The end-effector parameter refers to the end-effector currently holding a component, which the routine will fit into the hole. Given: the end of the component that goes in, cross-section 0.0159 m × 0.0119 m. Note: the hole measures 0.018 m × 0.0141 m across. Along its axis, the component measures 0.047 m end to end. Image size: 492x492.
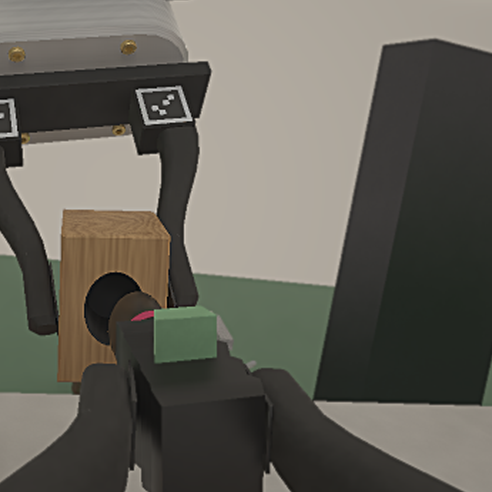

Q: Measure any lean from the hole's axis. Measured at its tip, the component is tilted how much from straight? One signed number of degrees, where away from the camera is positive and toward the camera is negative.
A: -2°

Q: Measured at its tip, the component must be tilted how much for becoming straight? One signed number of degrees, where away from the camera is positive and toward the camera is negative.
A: +2°

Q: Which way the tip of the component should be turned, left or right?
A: It should be turned to the right.

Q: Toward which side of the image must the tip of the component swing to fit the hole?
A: Right

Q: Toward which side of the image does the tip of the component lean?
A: Left

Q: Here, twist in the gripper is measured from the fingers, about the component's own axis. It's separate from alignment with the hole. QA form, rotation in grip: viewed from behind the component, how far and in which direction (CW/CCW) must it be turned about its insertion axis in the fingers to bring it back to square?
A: 3° CW

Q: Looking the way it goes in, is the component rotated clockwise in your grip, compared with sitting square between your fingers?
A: No

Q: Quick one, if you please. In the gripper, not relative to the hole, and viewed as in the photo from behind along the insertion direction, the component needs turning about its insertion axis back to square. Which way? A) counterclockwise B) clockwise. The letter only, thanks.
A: B

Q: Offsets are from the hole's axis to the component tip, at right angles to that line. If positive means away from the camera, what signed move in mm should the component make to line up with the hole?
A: +4 mm

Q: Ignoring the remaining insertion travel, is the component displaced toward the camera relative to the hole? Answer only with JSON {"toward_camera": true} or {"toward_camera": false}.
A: {"toward_camera": true}

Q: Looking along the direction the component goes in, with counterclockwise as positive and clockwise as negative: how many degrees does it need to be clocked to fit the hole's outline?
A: -3°

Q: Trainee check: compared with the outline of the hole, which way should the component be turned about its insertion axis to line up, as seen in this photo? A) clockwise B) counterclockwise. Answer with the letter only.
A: A

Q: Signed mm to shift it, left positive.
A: 4 mm

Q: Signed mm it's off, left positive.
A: -4 mm
